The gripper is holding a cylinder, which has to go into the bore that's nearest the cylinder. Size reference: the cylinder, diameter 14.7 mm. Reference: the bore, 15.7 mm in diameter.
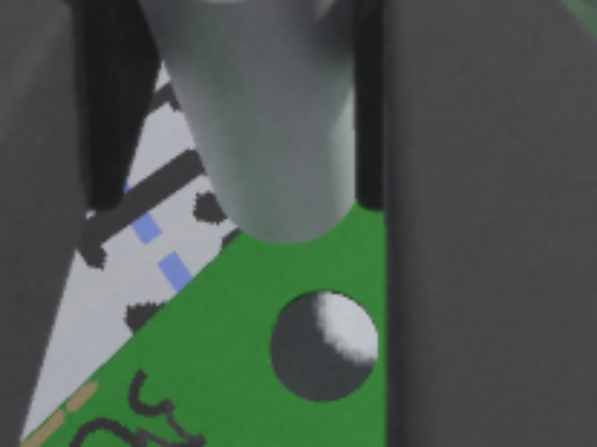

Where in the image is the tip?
(286, 168)

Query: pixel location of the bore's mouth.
(323, 345)

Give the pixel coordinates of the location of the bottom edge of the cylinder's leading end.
(285, 244)

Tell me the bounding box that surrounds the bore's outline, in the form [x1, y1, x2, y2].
[268, 289, 378, 401]

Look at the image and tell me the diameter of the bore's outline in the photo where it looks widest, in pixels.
113

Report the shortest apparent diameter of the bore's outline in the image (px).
110

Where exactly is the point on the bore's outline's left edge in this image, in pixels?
(267, 345)

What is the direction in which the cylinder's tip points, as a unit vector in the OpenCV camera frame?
[0.00, 0.36, 0.93]

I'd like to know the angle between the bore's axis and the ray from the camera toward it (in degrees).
8

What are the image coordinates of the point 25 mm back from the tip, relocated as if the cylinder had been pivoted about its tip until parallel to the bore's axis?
(268, 101)

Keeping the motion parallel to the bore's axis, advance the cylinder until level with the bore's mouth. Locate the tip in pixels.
(324, 309)

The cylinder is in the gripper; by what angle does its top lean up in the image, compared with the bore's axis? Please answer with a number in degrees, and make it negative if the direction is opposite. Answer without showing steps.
0

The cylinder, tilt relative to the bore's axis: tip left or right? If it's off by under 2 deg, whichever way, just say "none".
none

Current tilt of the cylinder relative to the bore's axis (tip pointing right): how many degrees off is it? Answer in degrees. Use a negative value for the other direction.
-1

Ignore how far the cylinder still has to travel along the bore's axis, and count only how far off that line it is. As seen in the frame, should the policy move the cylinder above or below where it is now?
Below

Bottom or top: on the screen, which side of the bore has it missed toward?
top
